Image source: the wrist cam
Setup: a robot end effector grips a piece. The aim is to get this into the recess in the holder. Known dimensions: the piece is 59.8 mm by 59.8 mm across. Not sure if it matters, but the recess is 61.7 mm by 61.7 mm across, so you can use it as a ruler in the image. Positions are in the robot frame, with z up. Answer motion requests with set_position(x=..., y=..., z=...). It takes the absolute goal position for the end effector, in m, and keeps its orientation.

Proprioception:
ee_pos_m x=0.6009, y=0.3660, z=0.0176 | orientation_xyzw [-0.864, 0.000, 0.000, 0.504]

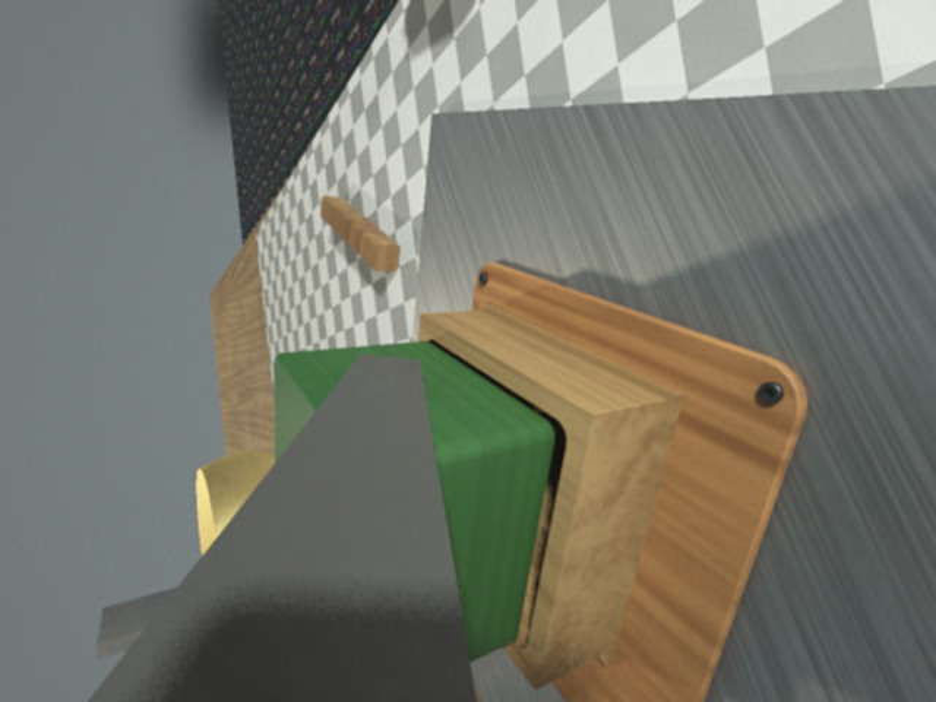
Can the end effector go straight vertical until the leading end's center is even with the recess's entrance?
set_position(x=0.6009, y=0.3660, z=0.0173)
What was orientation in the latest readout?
[-0.864, 0.000, 0.000, 0.504]
